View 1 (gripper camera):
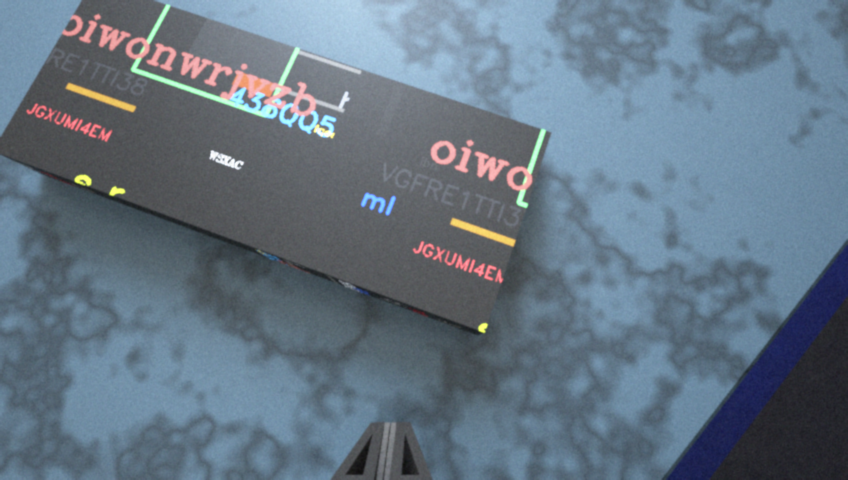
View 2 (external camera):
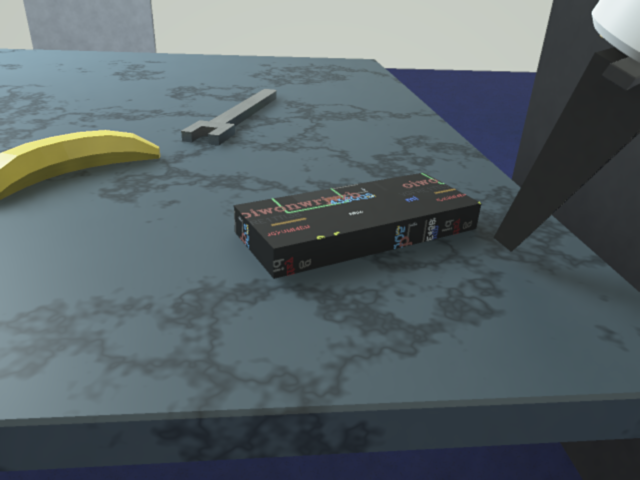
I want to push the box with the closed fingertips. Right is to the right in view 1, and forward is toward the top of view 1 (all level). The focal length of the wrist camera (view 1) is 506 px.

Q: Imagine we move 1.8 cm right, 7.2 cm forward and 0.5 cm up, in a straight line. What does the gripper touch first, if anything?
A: The box

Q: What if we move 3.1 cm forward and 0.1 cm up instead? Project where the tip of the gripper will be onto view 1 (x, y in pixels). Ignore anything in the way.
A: [392, 335]

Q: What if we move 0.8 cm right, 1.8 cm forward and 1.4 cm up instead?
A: [417, 382]

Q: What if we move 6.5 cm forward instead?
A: [394, 225]
